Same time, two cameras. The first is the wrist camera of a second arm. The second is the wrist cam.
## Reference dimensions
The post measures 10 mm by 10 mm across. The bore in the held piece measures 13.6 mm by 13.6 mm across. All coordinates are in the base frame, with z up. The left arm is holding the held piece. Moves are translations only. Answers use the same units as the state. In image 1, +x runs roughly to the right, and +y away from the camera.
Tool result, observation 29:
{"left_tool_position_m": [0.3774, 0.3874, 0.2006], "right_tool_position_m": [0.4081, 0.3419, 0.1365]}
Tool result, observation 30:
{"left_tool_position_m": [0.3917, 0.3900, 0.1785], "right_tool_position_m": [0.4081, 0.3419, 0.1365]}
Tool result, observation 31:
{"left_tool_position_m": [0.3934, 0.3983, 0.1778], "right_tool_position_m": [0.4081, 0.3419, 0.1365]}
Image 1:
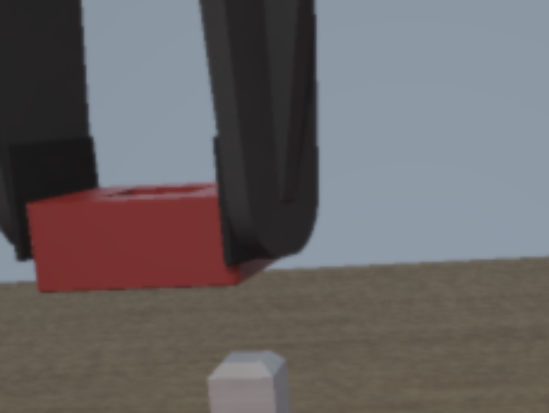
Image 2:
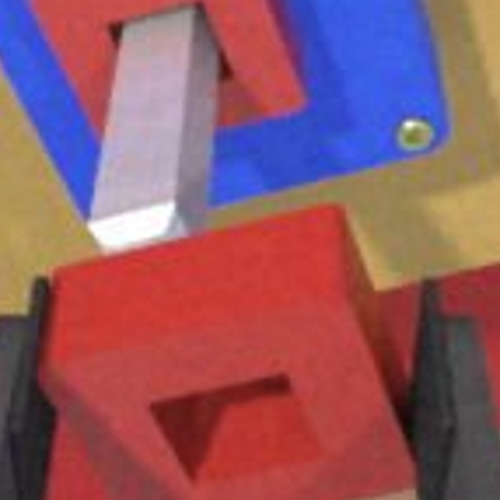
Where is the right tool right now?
[0.4081, 0.3419, 0.1365]
